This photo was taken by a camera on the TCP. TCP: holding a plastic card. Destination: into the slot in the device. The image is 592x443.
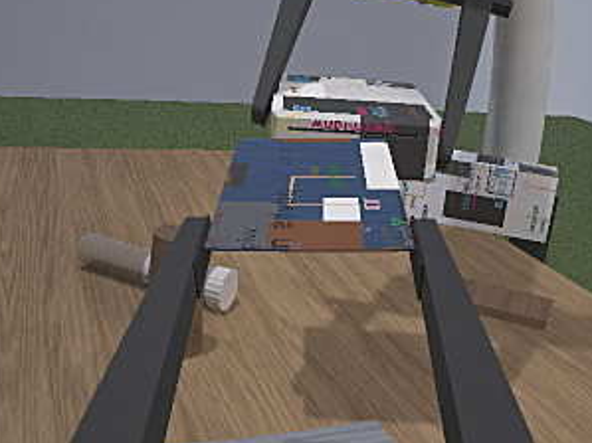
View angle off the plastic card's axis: 19.2°
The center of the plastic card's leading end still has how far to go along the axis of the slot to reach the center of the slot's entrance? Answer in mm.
Unclear at this size: probably 12 to 41 mm. A closer look would help.
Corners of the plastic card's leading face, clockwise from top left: [243, 137], [382, 138], [382, 140], [243, 140]
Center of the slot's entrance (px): [355, 132]
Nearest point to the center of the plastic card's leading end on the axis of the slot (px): [361, 149]
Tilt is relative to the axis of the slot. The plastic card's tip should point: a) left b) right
a
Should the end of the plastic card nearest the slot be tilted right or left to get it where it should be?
left
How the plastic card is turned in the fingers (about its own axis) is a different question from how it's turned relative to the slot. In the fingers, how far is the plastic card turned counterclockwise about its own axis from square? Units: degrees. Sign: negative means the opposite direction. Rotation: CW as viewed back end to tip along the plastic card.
0.0
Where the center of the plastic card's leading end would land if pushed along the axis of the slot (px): [311, 122]
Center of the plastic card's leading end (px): [312, 139]
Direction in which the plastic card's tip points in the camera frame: [-0.01, -0.32, 0.95]
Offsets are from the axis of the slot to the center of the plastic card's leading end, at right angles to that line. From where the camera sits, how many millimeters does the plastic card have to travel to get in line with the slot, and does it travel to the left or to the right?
17 mm, to the right
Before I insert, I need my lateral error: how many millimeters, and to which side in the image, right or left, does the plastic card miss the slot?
17 mm, left
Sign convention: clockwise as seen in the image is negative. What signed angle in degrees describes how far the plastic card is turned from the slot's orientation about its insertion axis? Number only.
4.0
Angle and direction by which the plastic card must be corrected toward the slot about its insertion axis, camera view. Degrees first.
4.0° clockwise
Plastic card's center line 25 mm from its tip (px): [311, 163]
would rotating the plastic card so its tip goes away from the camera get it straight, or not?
yes
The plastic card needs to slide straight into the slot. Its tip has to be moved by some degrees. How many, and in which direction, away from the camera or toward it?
2.9 degrees, away from the camera.
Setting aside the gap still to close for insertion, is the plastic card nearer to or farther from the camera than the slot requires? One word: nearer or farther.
nearer
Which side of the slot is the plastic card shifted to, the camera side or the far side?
The camera side, 8 mm.
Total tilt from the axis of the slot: 3.8°
